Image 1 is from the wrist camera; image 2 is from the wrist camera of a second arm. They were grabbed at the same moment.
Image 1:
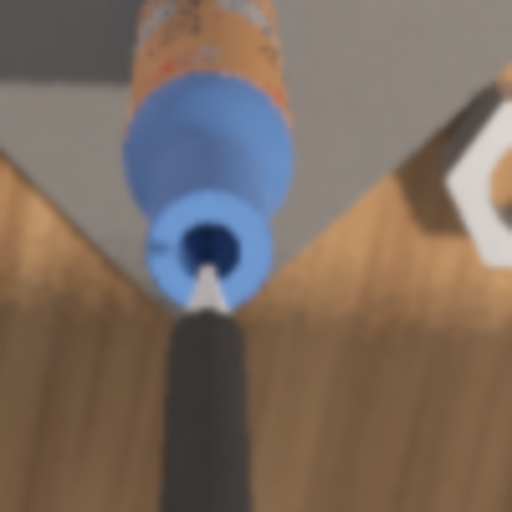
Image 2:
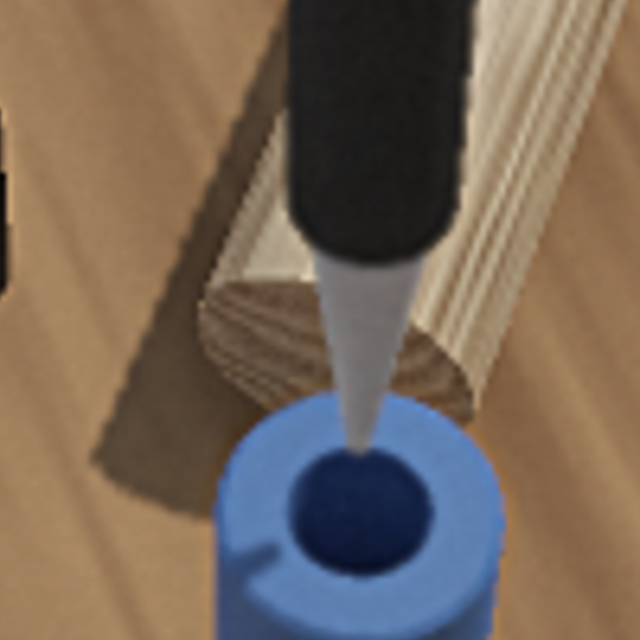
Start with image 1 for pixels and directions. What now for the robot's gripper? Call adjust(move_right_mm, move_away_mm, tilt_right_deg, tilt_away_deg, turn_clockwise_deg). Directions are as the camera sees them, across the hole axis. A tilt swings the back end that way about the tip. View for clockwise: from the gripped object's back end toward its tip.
adjust(0.2, 0.2, 0, 0, 0)
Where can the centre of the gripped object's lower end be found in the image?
[207, 270]
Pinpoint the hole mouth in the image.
[208, 252]
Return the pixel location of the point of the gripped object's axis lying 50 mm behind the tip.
[206, 482]
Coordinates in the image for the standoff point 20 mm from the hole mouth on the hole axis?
[209, 321]
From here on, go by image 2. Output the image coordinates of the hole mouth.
[359, 511]
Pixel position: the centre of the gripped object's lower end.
[358, 441]
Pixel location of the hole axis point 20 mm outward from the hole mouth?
[375, 282]
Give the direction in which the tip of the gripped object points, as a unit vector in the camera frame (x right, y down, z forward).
[0.02, 0.57, 0.82]
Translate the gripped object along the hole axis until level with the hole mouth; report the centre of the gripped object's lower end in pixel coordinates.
[353, 510]
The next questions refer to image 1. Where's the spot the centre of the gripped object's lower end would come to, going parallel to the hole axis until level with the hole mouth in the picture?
[207, 250]
